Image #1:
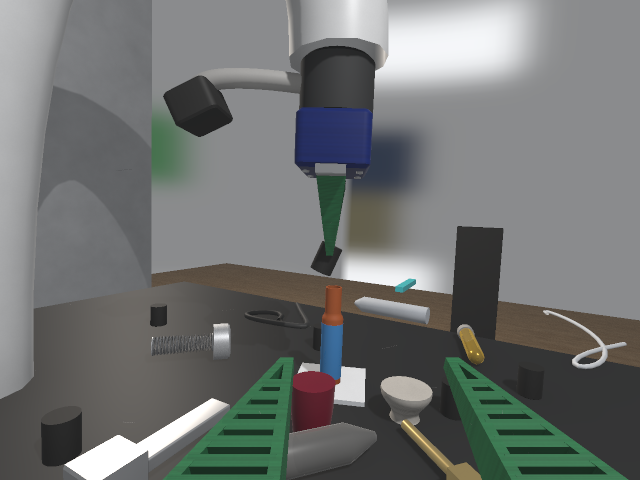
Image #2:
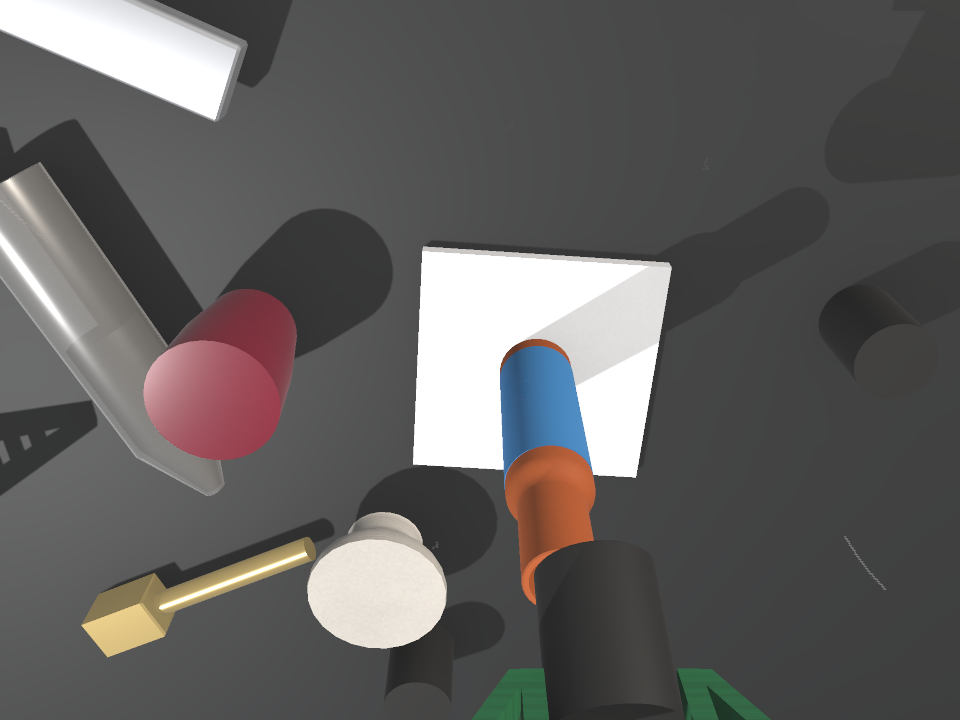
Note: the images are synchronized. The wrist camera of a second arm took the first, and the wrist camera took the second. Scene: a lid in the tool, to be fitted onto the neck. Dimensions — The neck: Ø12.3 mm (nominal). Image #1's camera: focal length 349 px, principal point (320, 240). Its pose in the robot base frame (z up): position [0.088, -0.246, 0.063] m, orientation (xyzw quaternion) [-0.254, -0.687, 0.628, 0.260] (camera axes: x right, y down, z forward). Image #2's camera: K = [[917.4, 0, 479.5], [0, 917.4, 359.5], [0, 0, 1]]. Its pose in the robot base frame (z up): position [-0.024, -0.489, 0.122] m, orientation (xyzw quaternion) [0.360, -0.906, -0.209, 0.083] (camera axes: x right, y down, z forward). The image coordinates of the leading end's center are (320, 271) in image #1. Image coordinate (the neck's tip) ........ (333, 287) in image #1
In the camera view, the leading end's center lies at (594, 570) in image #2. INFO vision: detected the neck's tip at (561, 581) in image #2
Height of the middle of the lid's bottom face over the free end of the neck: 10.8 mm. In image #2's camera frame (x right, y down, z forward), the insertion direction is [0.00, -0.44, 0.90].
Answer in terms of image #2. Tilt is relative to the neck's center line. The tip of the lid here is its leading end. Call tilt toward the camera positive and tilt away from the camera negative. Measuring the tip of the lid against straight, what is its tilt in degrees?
+22°
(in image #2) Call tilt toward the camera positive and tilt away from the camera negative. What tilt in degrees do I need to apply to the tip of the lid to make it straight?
-22°
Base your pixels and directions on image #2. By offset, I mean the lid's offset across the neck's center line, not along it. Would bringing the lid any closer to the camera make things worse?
Yes
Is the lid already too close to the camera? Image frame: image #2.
Yes
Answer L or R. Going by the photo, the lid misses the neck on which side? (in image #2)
R
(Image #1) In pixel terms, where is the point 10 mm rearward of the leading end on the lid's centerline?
(325, 259)
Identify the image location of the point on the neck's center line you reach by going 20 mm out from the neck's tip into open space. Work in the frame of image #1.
(335, 260)
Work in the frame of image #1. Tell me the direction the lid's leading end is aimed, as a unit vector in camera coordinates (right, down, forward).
[-0.42, 0.91, 0.05]
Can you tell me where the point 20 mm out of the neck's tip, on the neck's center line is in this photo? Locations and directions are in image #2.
(572, 678)
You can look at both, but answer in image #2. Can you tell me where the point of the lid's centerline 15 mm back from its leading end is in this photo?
(608, 674)
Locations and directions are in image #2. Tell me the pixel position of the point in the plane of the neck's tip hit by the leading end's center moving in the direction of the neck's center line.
(586, 524)
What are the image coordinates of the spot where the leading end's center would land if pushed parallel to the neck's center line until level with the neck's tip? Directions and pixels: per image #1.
(319, 285)
